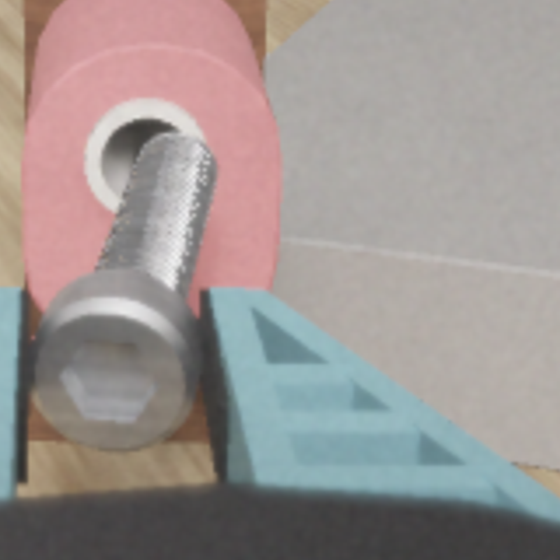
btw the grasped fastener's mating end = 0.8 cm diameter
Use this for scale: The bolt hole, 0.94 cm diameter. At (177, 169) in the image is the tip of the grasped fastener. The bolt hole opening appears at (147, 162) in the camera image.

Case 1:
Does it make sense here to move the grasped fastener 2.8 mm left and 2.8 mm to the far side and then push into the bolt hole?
No. Swing the grasped fastener's back end 8.9° right, pivoting on its tip. Then make that move, and slide it straight in.
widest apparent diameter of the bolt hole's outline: 94 px
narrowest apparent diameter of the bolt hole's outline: 89 px
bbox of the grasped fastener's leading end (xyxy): [136, 130, 218, 208]
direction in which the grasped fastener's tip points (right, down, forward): [0.17, -0.34, 0.92]
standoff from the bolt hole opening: 11.9 mm
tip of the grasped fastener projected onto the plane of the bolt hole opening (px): (172, 132)
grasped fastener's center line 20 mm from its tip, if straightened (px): (187, 245)
